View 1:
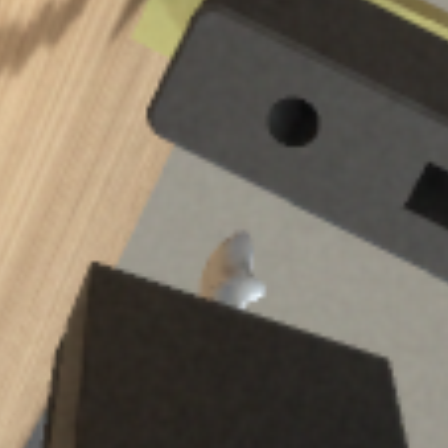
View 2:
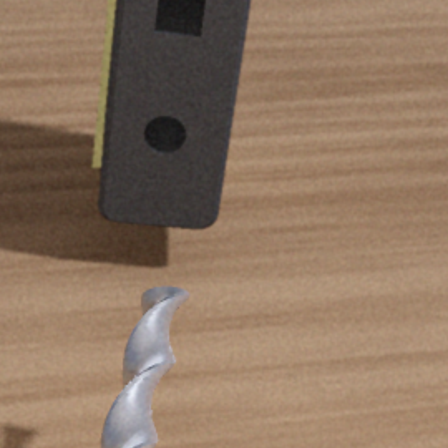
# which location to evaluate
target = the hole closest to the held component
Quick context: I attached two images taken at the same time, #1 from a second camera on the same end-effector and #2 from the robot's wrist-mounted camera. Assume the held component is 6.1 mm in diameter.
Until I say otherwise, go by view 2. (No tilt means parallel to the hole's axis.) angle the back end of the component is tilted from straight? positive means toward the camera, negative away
+3°
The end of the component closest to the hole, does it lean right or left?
It leans right.
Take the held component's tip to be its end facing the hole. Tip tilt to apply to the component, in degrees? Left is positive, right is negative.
+7°
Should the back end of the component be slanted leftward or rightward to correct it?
It should be slanted rightward.
